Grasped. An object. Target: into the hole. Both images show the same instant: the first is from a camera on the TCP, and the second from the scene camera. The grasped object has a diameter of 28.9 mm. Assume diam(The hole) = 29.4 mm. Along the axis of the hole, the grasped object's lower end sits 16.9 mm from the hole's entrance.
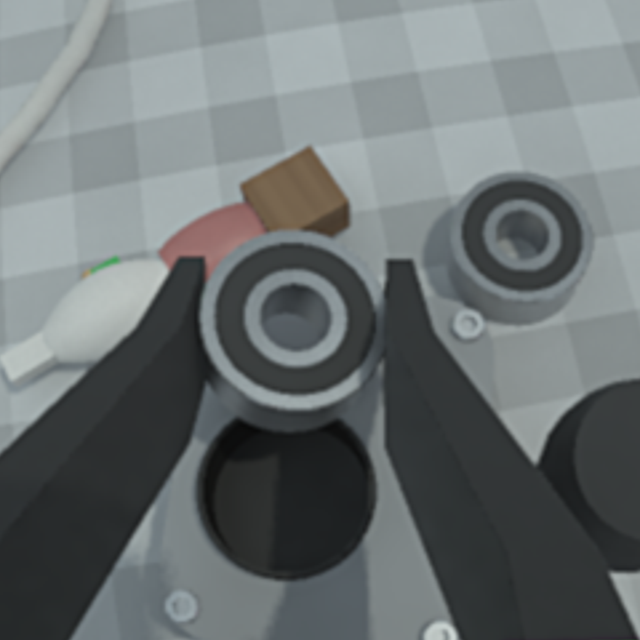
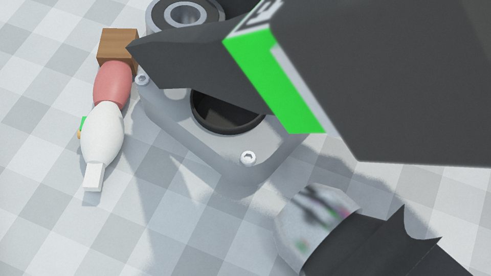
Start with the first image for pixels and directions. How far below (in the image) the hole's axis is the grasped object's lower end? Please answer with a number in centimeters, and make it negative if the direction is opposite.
-2.06

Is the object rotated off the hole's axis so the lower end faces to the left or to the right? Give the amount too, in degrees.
Left, 10.4 degrees
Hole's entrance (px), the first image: (285, 488)
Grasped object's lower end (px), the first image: (287, 345)
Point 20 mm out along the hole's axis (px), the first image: (273, 465)
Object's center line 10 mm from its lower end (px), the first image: (293, 325)
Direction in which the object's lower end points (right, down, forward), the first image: [-0.17, 0.34, 0.93]
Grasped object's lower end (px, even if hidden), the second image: (185, 43)
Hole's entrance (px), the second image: (229, 95)
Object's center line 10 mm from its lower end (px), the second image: (185, 22)
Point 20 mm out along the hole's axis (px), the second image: (227, 64)
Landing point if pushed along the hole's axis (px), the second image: (190, 70)
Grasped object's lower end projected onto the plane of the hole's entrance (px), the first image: (295, 375)
